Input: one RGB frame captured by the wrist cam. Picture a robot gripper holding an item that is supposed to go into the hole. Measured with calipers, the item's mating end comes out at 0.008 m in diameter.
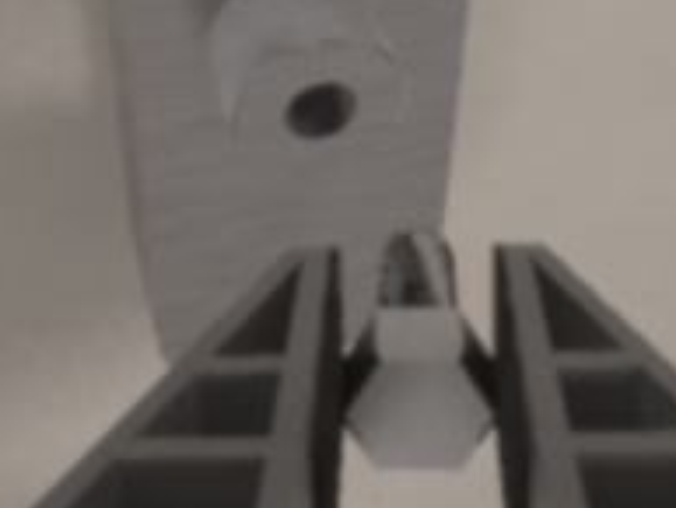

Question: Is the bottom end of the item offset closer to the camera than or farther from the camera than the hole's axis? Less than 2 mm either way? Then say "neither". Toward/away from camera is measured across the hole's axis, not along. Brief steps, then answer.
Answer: Tip at (416, 258), hole at (320, 111)
Gap along the axis ≈ 23.7 mm
Pushed straight in, it lands at (353, 105)
Its miss has a component of 6.7 px farther from the camera
Scale that way ≈ 6.14 px/mm
Offset = 6.7 / 6.14 = 1.1 mm
=> neither

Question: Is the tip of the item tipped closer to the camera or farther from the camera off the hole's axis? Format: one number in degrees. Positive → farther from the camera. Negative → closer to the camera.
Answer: 26
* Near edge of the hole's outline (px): (310, 86)
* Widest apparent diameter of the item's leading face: 74 px
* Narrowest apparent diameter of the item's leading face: 66 px
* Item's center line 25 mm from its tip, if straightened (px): (500, 459)
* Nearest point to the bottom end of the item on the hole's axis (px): (381, 265)
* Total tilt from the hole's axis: 28°
